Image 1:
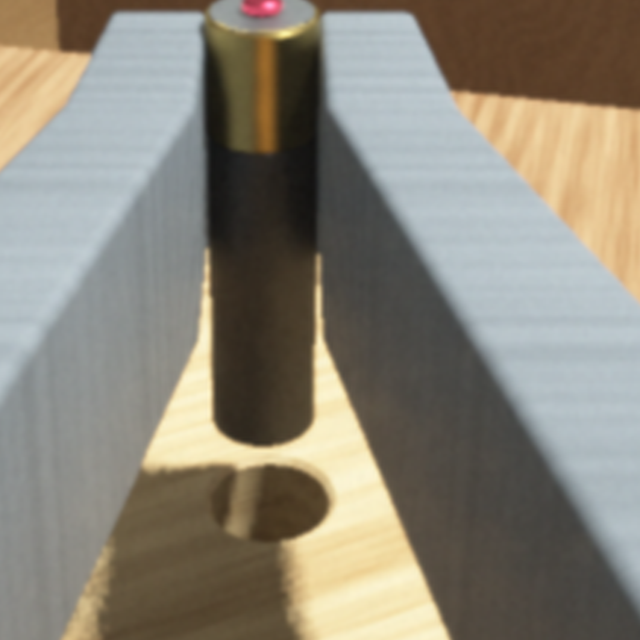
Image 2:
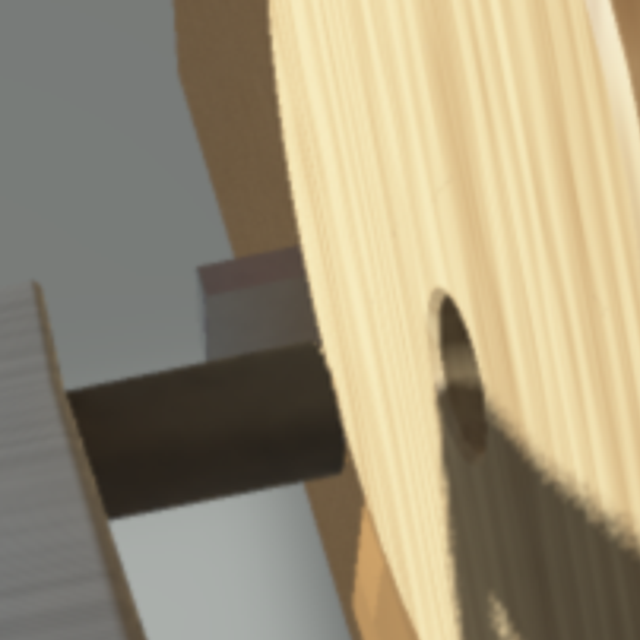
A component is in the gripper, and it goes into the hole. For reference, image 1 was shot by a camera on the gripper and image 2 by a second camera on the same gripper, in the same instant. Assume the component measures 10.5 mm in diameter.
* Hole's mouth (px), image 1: (270, 496)
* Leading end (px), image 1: (263, 418)
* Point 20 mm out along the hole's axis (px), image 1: (270, 330)
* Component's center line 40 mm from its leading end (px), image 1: (262, 52)
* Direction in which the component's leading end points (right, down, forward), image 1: [0.00, 0.93, 0.38]
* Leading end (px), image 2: (329, 406)
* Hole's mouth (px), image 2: (455, 376)
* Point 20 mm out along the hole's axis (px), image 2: (189, 430)
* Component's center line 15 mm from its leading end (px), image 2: (133, 446)
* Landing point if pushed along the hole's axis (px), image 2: (453, 381)
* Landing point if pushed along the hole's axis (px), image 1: (263, 493)

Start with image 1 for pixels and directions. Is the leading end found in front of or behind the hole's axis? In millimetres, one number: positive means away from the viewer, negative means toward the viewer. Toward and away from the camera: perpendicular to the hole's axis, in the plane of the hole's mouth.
0.5
